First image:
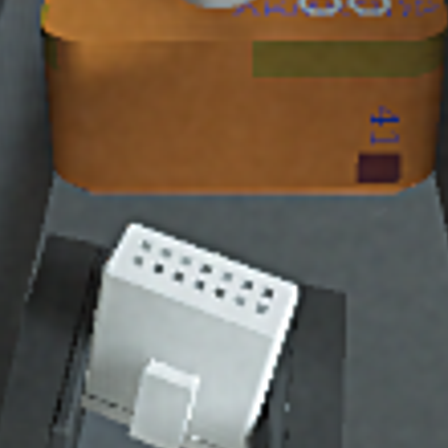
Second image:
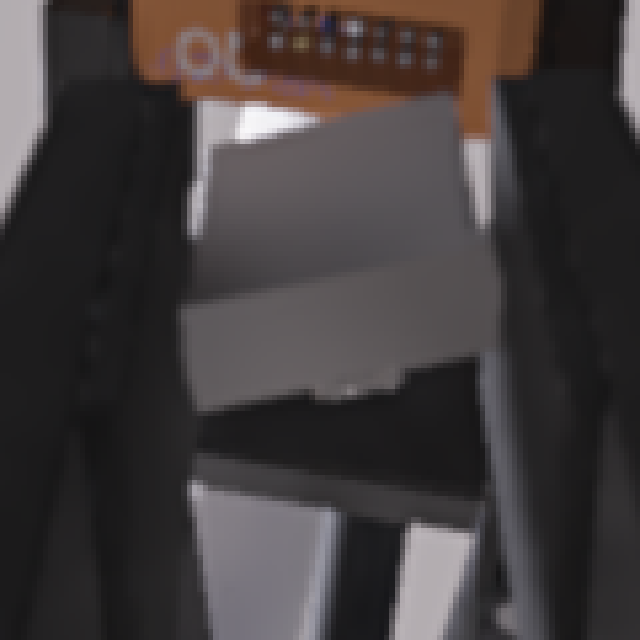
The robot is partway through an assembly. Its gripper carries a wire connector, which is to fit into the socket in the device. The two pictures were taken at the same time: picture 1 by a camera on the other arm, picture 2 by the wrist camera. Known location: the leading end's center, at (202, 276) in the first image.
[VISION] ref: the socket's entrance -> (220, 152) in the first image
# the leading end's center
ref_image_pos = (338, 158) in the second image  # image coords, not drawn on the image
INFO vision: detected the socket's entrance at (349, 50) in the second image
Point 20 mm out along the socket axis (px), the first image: (222, 326)
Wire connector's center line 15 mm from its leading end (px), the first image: (177, 376)
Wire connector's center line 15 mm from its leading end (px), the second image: (340, 277)
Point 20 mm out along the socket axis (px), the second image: (294, 207)
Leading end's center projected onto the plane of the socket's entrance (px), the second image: (373, 53)
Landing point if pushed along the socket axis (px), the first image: (199, 152)

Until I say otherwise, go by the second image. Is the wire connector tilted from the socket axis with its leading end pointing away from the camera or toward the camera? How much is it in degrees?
10° away

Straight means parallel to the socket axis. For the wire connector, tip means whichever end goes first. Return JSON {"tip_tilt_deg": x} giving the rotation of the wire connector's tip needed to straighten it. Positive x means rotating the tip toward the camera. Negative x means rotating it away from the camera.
{"tip_tilt_deg": 10}

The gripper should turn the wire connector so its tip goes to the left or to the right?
So the tip goes to the right.

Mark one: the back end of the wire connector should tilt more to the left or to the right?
left

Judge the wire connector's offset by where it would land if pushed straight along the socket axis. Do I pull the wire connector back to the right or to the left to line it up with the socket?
left

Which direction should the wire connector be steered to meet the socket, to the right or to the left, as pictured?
It should be steered to the left.

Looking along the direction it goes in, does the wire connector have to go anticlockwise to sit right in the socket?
No

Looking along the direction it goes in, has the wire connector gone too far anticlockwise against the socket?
Yes

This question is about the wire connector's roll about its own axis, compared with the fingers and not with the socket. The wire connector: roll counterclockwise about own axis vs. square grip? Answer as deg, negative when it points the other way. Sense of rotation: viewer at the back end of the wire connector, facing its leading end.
13

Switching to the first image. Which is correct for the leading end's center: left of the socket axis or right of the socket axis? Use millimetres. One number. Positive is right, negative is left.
-1.8

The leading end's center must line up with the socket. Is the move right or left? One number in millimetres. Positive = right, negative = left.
1.8

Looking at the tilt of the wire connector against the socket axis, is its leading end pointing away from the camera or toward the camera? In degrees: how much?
8° toward

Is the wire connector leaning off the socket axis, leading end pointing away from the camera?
No
